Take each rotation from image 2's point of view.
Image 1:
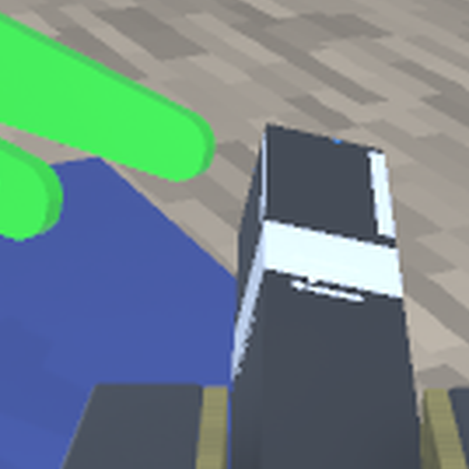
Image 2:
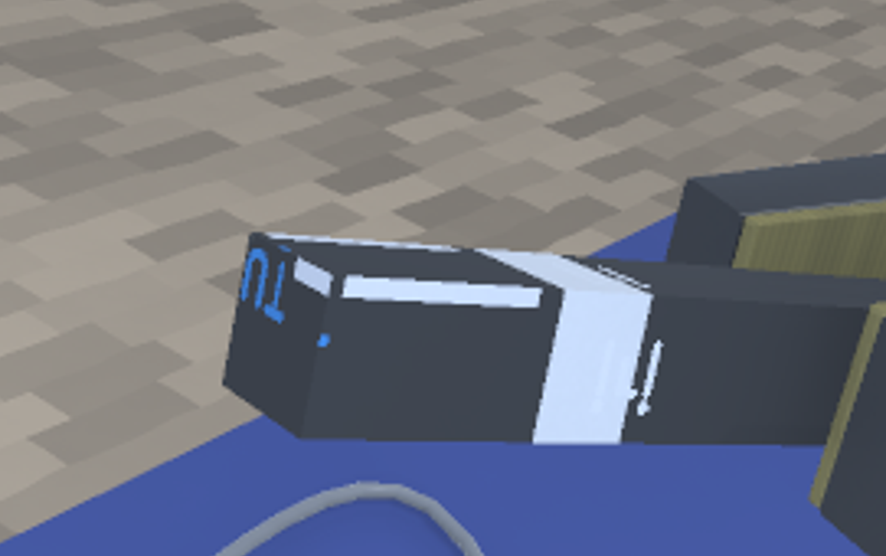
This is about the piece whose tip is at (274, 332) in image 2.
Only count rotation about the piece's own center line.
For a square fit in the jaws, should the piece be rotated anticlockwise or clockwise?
Clockwise
